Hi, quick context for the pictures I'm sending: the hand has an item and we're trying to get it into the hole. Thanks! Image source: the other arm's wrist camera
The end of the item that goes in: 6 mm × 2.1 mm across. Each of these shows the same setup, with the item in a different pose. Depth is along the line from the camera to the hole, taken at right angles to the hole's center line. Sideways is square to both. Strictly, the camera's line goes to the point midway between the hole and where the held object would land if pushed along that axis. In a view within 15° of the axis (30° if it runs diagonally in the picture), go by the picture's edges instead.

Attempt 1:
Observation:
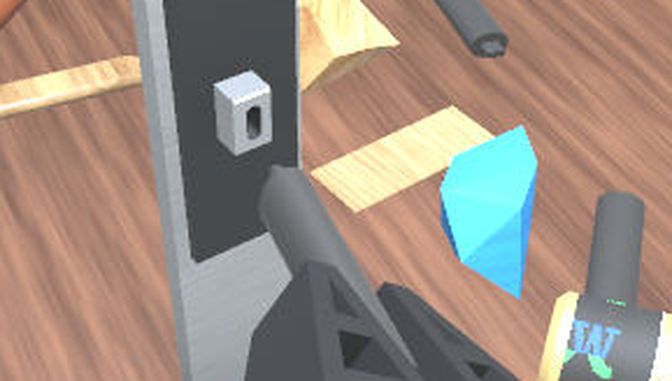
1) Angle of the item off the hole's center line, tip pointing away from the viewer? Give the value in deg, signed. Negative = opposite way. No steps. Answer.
9
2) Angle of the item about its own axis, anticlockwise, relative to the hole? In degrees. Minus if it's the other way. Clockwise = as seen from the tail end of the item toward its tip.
-8
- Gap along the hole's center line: 12 mm

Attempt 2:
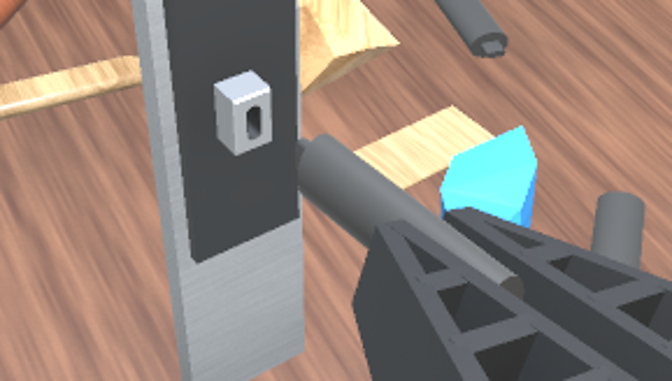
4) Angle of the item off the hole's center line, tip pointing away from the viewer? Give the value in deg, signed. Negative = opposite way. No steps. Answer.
2
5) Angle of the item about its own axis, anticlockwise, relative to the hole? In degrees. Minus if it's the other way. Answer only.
-7
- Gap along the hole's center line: 9 mm

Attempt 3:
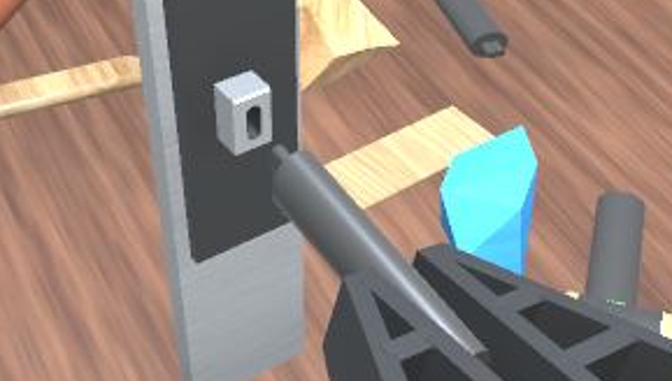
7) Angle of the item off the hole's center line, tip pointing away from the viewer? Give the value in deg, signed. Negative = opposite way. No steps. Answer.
-8
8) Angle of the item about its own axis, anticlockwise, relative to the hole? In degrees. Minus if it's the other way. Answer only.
2
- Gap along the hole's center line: 12 mm

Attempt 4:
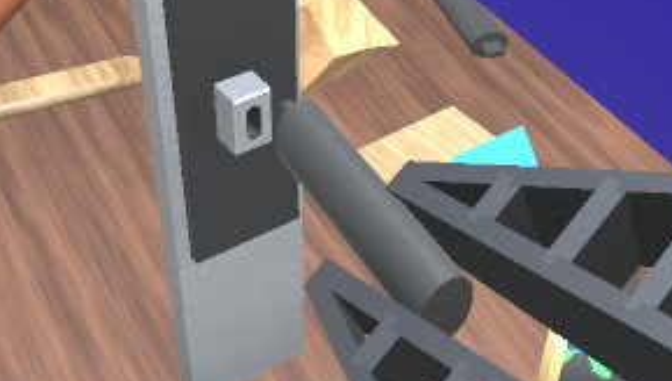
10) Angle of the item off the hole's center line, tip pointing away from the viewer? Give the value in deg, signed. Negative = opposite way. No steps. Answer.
4
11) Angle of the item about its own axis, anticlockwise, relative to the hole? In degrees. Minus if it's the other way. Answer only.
-5
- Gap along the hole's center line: 8 mm

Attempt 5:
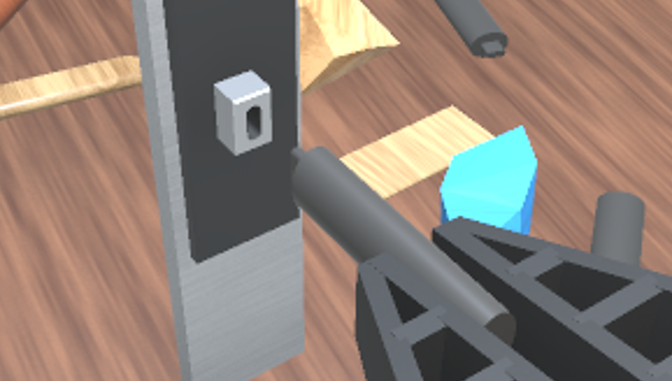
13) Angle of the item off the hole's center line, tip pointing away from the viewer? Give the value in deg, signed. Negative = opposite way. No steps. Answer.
0
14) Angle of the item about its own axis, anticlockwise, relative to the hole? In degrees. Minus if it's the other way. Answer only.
0
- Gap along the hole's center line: 12 mm

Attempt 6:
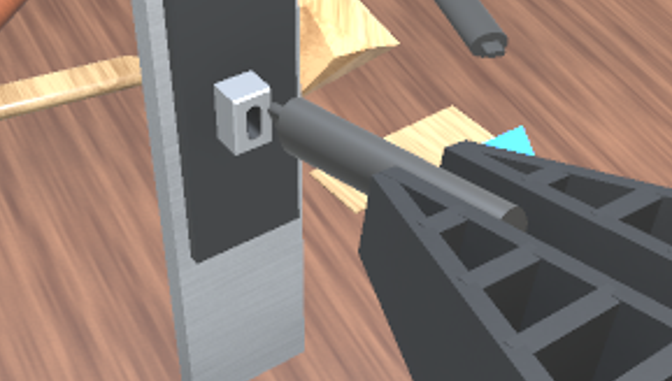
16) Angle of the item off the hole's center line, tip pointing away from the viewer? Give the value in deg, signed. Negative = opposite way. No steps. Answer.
-4
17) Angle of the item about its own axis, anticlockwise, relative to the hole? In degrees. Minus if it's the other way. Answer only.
22
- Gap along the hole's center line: 1 mm

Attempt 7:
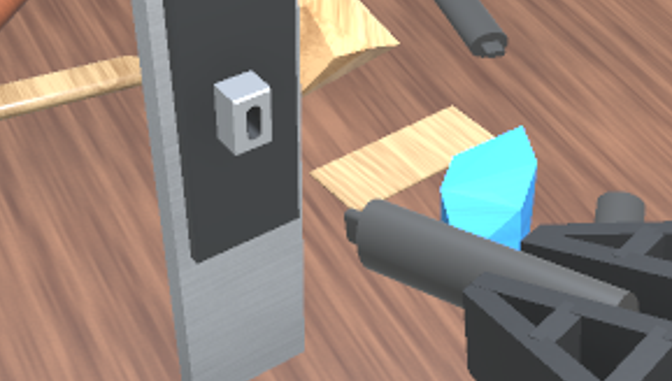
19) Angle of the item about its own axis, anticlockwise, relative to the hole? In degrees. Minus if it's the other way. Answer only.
0
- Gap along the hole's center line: 27 mm

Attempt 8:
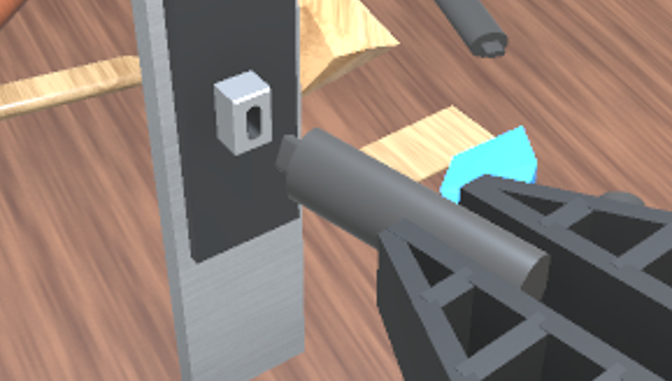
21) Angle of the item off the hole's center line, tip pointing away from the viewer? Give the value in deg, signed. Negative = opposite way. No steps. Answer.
-5
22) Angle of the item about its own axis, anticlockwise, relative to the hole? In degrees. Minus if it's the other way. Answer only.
-25
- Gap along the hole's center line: 12 mm
